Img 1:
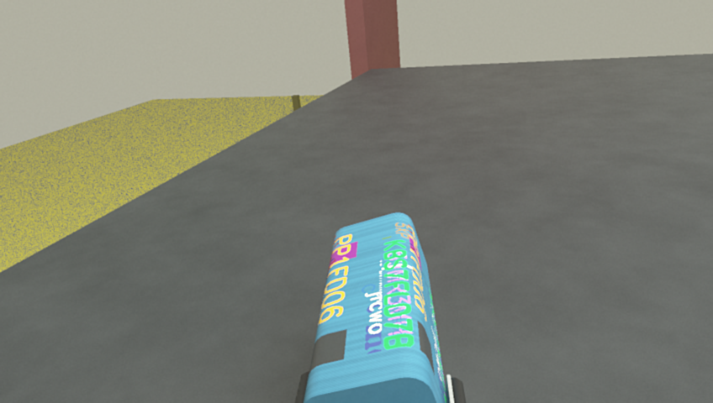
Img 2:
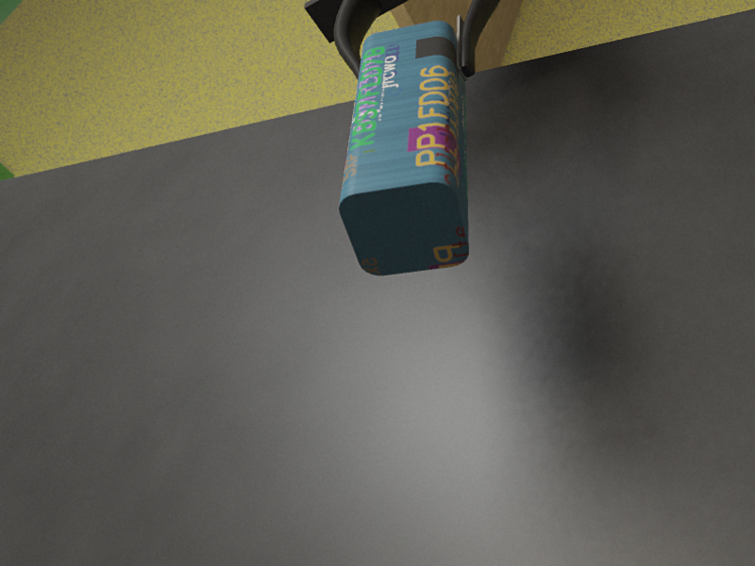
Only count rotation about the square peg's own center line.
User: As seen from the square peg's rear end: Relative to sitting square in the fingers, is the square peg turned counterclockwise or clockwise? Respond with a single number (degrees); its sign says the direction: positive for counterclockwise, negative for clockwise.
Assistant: 17.9
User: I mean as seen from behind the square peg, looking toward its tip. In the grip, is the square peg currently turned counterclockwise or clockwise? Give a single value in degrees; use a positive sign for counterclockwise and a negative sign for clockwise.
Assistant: 17.9
